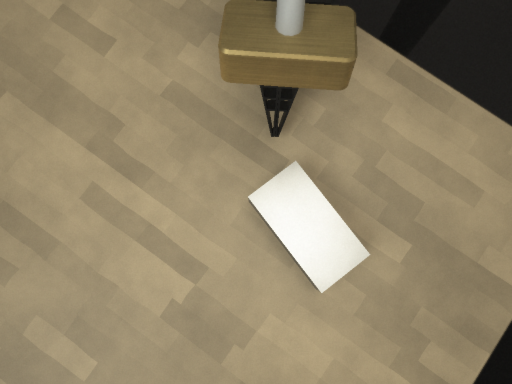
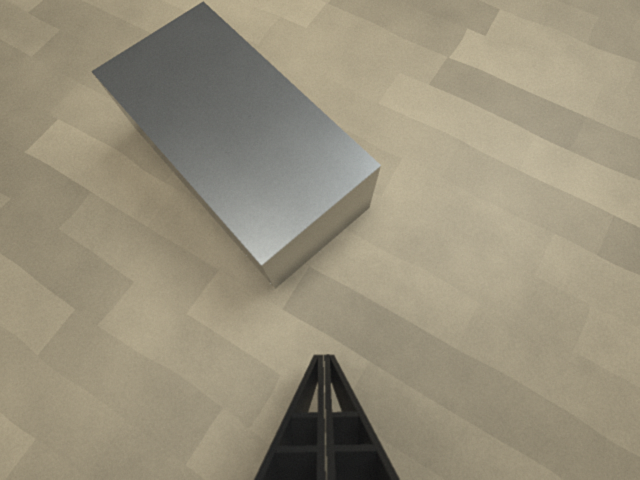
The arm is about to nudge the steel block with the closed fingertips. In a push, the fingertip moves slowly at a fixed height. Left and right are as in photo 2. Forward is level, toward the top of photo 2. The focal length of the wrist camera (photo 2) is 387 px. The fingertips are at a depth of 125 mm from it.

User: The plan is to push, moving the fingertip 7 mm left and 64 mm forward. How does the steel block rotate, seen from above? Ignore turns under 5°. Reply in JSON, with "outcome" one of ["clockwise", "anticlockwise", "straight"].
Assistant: {"outcome": "anticlockwise"}
